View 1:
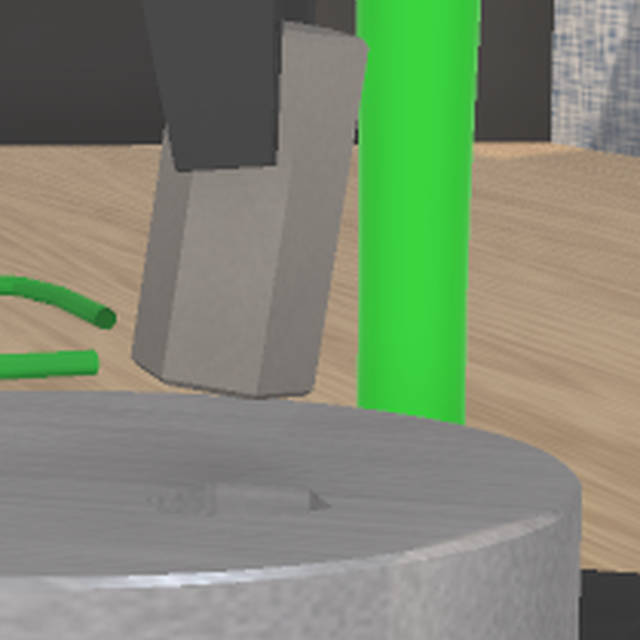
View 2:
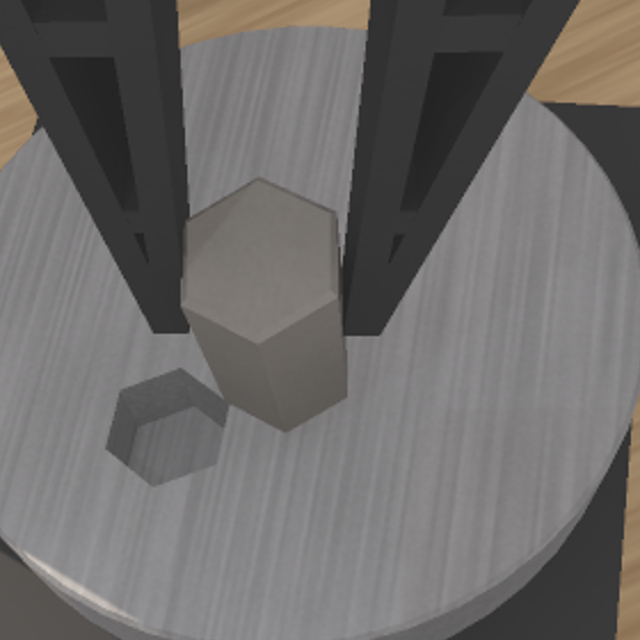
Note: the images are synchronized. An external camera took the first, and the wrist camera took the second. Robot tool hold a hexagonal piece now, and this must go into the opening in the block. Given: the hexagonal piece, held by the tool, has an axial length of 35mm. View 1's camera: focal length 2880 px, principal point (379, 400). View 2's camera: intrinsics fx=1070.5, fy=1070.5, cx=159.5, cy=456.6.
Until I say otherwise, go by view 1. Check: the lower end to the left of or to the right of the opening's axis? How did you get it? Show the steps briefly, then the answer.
Lower end at (220, 381), opening at (236, 500)
Gap along the axis ≈ 8.6 mm
Pushed straight in, it lands at (220, 467)
Its miss has a component of 16.6 px to the left
Scale that way ≈ 10.46 px/mm
Offset = 16.6 / 10.46 = 1.6 mm
Answer: left
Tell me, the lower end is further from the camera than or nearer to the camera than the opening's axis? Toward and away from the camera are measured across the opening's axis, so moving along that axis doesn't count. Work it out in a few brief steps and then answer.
View 1: lower end at (220, 381), opening at (236, 500)
View 2: lower end at (286, 367), opening at (167, 426)
Let g be the gap along the axis, d the offset away from view 1's camera, and s the offset to the right in view 1
s ≈ -1.6 mm
In view 1 it looks 11.7 mm out along the axis: 0.98 g + 0.19 d = 11.7
In view 2 it looks 17.5 mm across the axis (right is positive): 0.97 d - 0.25 s = 17.5
Solving: g = 8.5 mm, d = 17.6 mm
Answer: further
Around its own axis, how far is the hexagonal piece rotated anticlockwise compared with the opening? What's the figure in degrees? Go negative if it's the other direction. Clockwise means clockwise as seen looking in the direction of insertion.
10
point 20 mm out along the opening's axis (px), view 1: (238, 285)
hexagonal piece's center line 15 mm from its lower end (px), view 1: (244, 230)
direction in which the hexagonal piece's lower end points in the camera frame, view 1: [-0.16, 0.97, 0.18]
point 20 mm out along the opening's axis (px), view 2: (140, 360)
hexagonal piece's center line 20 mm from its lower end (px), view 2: (271, 311)
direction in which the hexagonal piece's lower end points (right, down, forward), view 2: [0.19, 0.24, 0.95]
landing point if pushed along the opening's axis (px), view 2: (290, 395)
